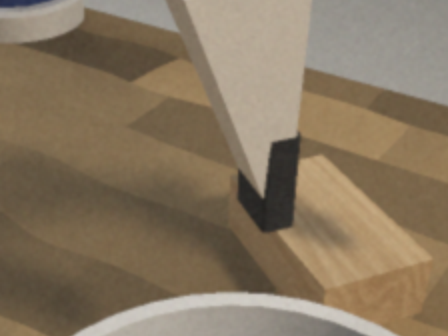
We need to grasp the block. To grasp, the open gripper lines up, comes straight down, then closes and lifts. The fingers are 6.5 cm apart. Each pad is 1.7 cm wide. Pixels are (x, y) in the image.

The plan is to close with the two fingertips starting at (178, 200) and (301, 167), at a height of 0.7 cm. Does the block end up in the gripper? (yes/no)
no
